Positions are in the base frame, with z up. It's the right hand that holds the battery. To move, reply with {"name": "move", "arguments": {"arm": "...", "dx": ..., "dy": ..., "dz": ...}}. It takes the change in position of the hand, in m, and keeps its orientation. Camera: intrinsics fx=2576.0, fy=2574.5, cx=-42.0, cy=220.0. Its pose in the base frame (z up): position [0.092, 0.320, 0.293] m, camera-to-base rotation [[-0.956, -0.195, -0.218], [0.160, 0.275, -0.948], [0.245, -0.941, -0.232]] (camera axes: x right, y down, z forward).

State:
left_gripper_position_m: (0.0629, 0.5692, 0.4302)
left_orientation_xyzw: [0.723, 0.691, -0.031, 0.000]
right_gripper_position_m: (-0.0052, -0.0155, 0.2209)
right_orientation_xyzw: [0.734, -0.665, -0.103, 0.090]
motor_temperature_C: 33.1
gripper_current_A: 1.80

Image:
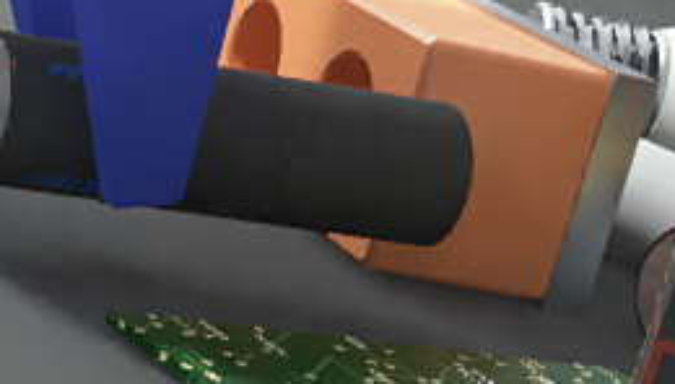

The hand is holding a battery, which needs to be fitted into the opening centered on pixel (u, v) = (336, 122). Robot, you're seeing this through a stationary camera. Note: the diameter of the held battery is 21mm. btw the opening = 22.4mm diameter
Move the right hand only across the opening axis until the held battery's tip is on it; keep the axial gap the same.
{"name": "move", "arguments": {"arm": "right", "dx": 0.0038, "dy": -0.0396, "dz": -0.0025}}

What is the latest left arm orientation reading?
[0.723, 0.691, -0.031, 0.000]
